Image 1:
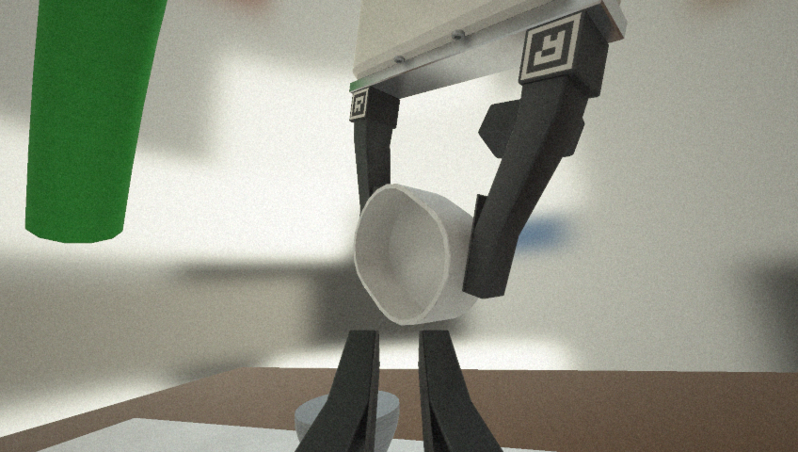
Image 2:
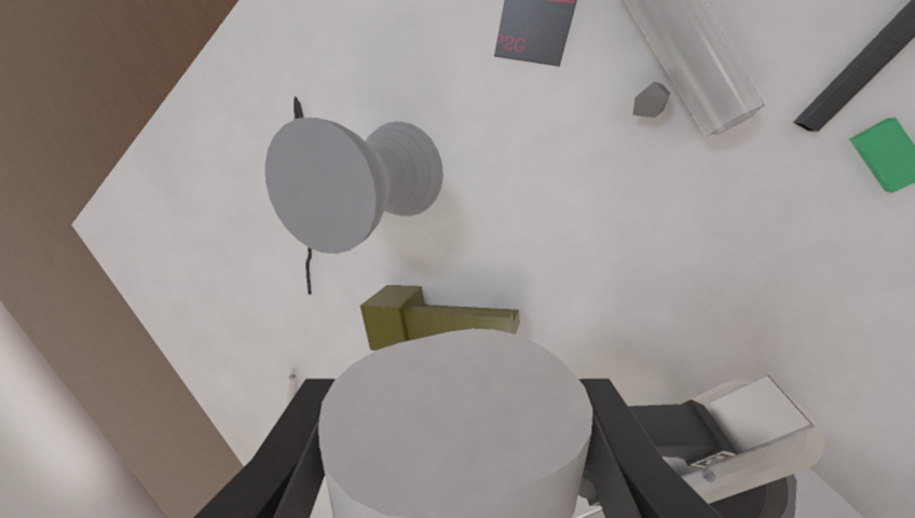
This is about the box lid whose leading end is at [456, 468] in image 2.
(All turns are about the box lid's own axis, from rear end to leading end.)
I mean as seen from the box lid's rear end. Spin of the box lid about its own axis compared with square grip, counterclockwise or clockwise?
counterclockwise
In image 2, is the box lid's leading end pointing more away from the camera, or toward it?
away
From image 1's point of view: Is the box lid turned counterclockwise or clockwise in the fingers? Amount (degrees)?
23° clockwise
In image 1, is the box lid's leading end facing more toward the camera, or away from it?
toward
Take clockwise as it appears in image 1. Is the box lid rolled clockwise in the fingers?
yes
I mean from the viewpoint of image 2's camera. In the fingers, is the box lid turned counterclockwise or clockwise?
counterclockwise
